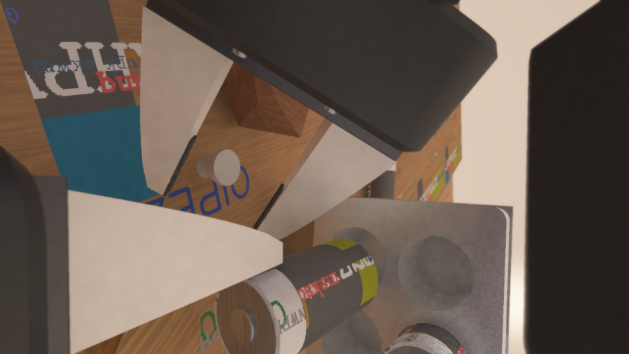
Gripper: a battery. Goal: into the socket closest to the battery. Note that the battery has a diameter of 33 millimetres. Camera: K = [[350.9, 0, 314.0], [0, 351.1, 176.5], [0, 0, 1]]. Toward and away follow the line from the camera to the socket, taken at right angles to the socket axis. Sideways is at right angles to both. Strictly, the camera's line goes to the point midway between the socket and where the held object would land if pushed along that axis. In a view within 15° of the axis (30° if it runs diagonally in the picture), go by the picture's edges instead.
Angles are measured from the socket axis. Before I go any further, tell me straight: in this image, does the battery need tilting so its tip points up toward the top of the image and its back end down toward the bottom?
No

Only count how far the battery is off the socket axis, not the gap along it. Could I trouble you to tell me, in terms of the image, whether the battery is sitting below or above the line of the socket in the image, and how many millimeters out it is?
Below, 5.1 mm

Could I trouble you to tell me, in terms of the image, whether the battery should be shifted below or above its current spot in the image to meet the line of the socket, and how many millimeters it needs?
Above, 5.1 mm

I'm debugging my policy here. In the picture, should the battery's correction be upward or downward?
Upward

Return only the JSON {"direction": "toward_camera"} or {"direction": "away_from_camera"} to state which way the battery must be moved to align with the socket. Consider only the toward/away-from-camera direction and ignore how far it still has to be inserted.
{"direction": "away_from_camera"}

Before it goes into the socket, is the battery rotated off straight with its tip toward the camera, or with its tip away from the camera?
It's rotated with its tip toward the camera.
